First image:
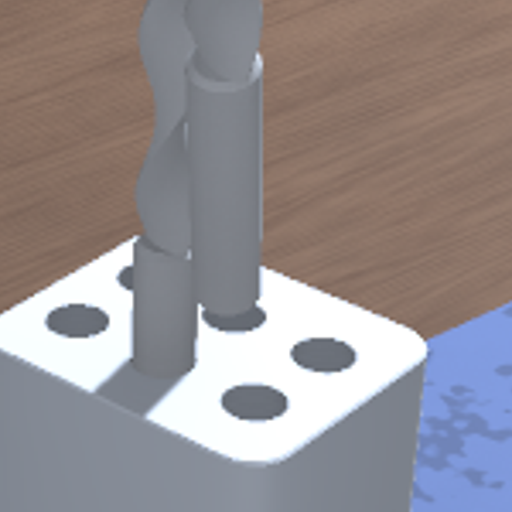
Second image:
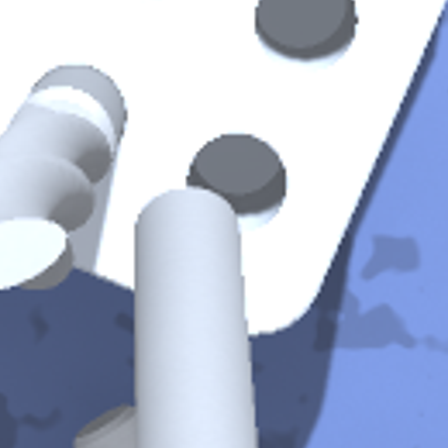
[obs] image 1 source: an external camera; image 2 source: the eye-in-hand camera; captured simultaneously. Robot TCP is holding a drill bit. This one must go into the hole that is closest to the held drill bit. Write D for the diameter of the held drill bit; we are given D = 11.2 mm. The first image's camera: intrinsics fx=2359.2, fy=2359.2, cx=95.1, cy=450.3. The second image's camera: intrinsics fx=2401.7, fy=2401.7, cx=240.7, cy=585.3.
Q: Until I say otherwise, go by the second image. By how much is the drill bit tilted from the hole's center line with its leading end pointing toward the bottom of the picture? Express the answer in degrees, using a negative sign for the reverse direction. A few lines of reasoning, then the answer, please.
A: Leading end at (186, 228)
30 mm back along its center line: (193, 385)
If it were straight, that would be at (179, 282)
The difference has a component of 107.0 px toward the bottom of the picture
At about 10.39 px/mm, that's 107.0 / 10.39 = 10.3 mm
Its rear end leans asin(10.3 / 30) = 20° that way, so its leading end points toward the top of the picture
Final answer: -20
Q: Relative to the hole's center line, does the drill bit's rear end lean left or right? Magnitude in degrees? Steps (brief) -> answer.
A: Leading end at (186, 228)
30 mm back along its center line: (193, 385)
If it were straight, that would be at (179, 282)
The difference has a component of 13.3 px right
At about 10.57 px/mm, that's 13.3 / 10.57 = 1.3 mm
Its rear end leans asin(1.3 / 30) = 2° that way, so its leading end points left
Final answer: Right, 2°
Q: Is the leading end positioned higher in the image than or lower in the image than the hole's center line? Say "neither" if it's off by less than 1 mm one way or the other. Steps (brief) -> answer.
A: Leading end at (186, 228), hole at (236, 183)
Gap along the axis ≈ 21.3 mm
Pushed straight in, it lands at (191, 197)
Its miss has a component of 13.8 px toward the bottom of the picture
Scale that way ≈ 8.8 px/mm
Offset = 13.8 / 8.8 = 1.6 mm
Final answer: Lower
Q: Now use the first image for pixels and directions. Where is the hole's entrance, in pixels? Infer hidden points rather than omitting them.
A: (254, 402)
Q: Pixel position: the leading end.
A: (227, 292)
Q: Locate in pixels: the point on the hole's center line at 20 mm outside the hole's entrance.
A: (260, 300)
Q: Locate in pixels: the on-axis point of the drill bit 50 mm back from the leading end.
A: (223, 75)
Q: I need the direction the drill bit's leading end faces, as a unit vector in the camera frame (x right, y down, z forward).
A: [0.06, 0.58, 0.81]
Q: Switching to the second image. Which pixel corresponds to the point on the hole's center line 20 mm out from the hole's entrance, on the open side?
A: (236, 212)
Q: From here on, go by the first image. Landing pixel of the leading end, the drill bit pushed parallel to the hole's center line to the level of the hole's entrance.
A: (222, 401)
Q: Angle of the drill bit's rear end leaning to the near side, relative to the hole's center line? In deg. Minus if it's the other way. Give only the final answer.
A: 20
